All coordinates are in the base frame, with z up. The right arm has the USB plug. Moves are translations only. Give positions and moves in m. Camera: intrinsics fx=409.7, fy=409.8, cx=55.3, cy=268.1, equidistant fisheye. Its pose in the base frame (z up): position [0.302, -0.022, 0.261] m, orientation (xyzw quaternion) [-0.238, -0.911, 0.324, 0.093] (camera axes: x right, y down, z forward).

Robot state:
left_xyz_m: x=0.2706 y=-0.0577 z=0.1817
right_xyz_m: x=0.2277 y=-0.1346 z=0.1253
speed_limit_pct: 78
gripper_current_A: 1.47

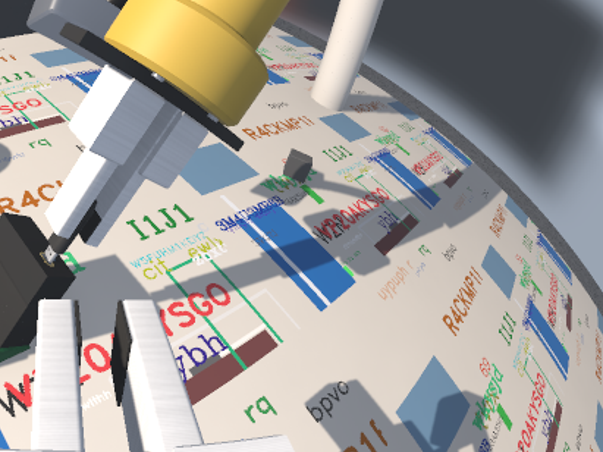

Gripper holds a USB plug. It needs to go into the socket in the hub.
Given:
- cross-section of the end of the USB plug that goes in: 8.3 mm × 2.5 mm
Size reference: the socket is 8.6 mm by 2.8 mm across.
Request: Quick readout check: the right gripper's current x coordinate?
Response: 0.2277 m
